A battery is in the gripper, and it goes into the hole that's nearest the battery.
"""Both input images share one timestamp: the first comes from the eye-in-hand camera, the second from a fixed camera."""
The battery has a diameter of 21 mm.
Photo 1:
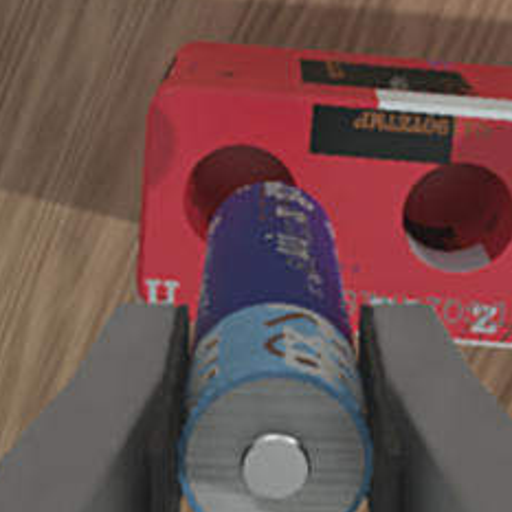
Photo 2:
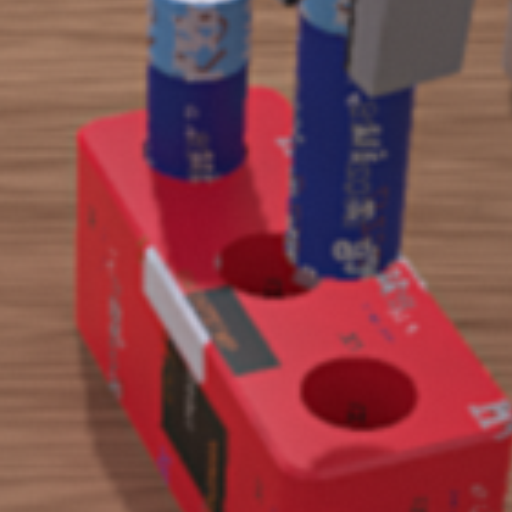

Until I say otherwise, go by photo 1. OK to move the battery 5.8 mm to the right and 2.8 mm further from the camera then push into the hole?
No. That move goes the wrong way. Move the battery 5.8 mm to the left and 2.8 mm further from the camera. Then push it straight in.
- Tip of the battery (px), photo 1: (270, 242)
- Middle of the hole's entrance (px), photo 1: (240, 200)
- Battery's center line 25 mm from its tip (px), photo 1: (272, 299)
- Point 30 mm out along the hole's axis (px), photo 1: (235, 254)
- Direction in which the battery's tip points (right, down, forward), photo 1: [-0.01, -0.18, 0.98]
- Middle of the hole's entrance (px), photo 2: (358, 393)
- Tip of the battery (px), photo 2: (343, 248)
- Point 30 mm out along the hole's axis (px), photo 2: (370, 267)
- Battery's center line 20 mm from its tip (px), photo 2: (349, 158)
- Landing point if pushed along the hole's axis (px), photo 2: (331, 378)
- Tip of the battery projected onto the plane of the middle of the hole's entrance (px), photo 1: (271, 187)
